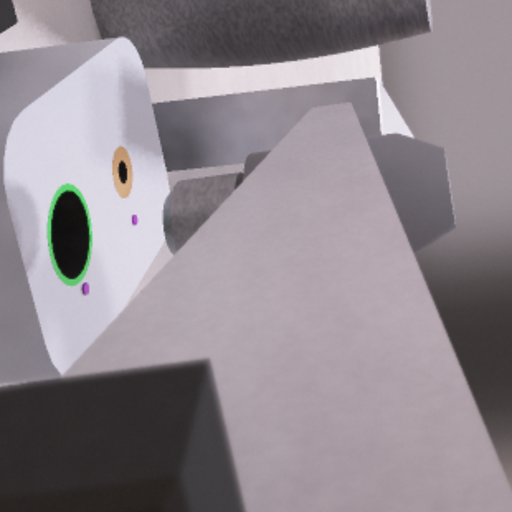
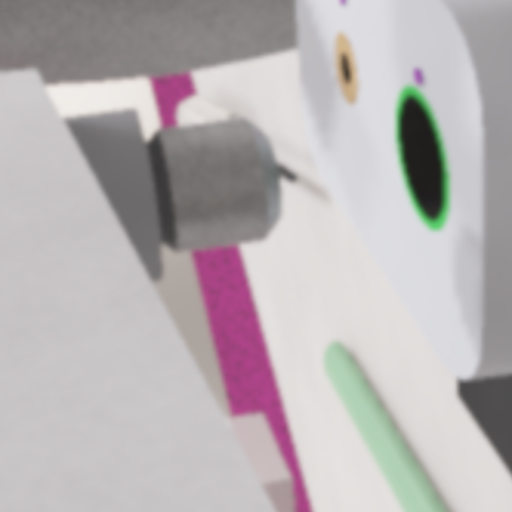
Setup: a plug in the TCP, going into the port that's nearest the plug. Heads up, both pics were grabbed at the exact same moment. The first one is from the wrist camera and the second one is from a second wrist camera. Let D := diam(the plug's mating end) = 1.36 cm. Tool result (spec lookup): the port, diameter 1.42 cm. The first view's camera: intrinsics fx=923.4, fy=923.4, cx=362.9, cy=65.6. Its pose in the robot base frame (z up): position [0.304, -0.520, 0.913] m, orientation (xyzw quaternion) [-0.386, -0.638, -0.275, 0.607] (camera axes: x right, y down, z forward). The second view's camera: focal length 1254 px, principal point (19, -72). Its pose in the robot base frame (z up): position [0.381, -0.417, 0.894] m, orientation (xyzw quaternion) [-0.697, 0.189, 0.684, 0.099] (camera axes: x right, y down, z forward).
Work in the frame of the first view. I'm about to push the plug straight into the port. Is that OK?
Yes. It's lined up and straight, so push it straight in.
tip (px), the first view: (172, 224)
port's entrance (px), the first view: (70, 234)
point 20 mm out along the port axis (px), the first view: (190, 222)
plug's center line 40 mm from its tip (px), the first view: (422, 191)
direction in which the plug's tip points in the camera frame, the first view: [-0.99, 0.15, 0.09]
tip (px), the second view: (271, 176)
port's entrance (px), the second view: (421, 157)
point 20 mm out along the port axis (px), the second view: (245, 180)
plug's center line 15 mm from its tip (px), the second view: (138, 193)
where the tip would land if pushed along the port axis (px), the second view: (421, 156)
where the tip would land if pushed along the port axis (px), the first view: (70, 235)
